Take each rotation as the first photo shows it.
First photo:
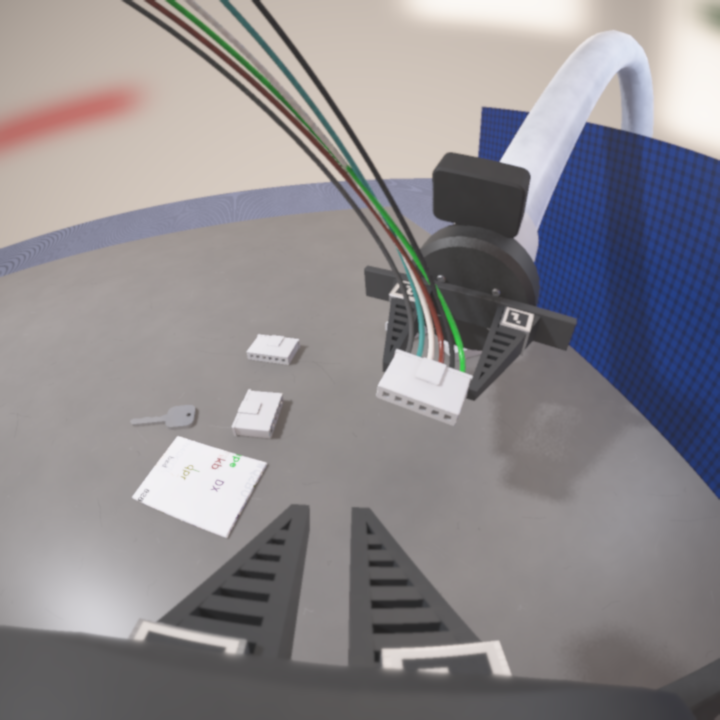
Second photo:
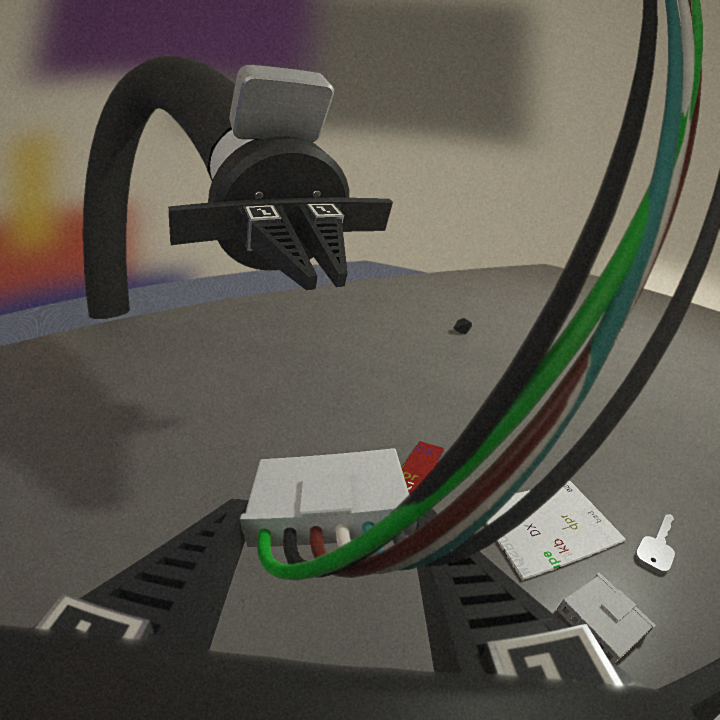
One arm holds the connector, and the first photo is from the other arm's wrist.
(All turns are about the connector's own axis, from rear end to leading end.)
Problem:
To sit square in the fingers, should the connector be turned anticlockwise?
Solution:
Yes
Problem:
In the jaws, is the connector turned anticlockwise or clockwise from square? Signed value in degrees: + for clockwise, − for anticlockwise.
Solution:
7
